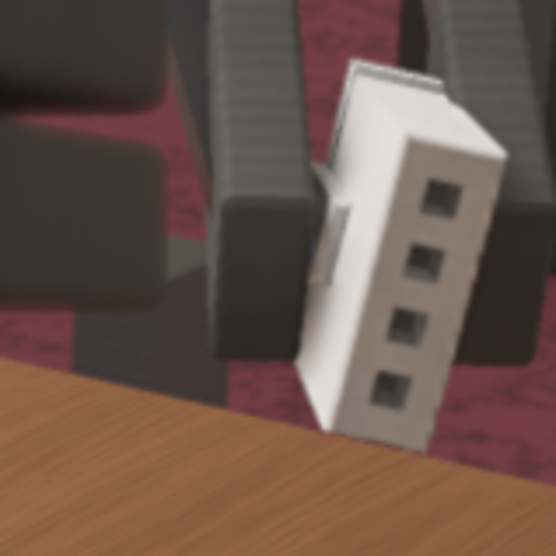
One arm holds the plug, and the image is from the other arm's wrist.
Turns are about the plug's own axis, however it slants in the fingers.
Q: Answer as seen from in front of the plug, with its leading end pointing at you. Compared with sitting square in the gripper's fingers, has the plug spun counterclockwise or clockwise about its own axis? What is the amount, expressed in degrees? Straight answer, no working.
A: clockwise, 12°
